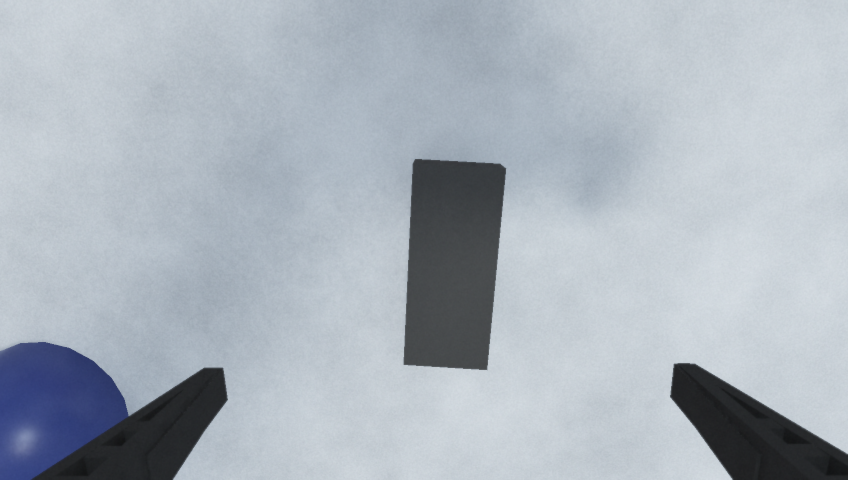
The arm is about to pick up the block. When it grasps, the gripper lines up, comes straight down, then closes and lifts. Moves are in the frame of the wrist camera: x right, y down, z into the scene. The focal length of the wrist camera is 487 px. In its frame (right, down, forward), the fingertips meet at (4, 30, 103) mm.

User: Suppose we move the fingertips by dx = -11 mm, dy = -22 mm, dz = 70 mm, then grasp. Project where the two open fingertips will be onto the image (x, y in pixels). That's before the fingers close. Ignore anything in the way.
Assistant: (274, 263) and (538, 259)

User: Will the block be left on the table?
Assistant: No

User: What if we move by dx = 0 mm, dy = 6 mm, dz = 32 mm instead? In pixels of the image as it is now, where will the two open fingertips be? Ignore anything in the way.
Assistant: (272, 371) and (611, 368)

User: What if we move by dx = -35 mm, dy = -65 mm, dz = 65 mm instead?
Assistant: (202, 141) and (472, 134)

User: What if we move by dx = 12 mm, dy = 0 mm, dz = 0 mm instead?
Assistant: (283, 382) and (731, 379)

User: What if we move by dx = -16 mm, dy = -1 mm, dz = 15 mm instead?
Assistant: (184, 363) and (571, 359)

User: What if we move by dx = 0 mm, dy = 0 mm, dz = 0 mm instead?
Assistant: (226, 383) and (670, 379)

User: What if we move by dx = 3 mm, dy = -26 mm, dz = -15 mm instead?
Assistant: (209, 267) and (731, 258)
